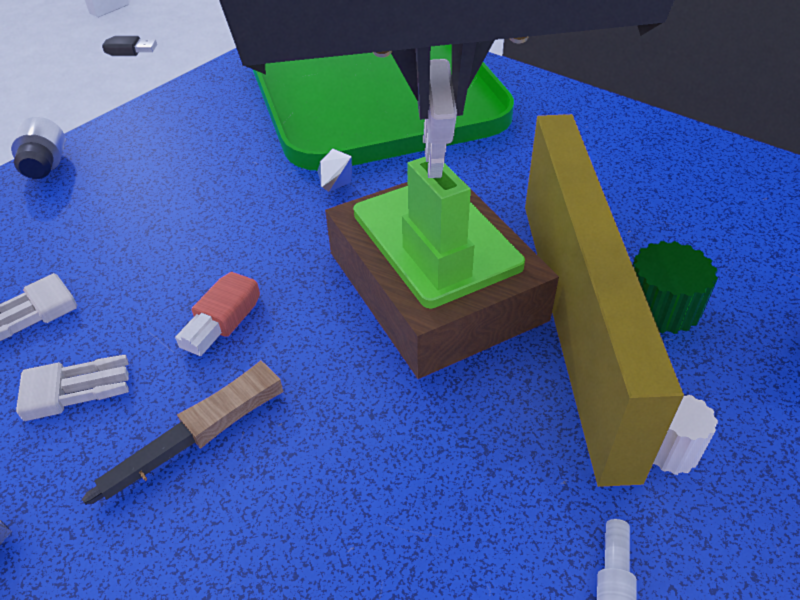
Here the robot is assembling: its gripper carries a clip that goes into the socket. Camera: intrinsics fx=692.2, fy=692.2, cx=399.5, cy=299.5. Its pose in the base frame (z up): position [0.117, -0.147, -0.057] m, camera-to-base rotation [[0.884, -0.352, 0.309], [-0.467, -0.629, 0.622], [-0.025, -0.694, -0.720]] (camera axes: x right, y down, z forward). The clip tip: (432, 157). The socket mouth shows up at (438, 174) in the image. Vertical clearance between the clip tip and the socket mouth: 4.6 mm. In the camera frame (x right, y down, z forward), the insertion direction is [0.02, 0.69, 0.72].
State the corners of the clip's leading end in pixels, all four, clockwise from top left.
(423, 139), (436, 138), (441, 177), (428, 178)
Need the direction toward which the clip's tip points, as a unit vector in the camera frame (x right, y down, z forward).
[-0.02, 0.35, 0.94]
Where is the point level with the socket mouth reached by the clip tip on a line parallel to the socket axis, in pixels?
(432, 168)
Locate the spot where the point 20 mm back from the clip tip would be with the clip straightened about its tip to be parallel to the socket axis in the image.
(432, 109)
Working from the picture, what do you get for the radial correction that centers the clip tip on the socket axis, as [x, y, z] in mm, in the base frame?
[-0.1, -4.6, 0.0]
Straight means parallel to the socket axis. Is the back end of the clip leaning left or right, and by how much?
Right, 3°
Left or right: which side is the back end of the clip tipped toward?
Right
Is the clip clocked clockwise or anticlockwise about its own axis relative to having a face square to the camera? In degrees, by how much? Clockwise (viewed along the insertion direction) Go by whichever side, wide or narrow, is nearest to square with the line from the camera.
12 degrees anticlockwise
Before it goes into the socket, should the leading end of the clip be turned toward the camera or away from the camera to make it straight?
toward
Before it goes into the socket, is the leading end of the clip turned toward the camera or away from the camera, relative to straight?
away
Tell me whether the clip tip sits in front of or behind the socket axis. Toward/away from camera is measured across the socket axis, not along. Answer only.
behind
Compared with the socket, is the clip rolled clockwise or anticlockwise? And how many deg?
23 degrees clockwise
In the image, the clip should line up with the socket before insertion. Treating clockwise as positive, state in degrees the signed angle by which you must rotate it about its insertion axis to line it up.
-23°
